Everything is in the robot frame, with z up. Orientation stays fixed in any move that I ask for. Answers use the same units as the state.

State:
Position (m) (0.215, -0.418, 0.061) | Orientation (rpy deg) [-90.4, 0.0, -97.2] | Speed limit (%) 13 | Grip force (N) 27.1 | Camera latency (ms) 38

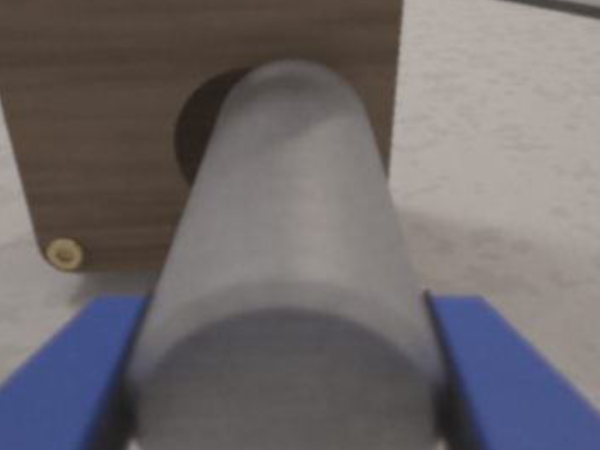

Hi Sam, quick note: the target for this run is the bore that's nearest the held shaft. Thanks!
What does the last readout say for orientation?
[-90.4, 0.0, -97.2]
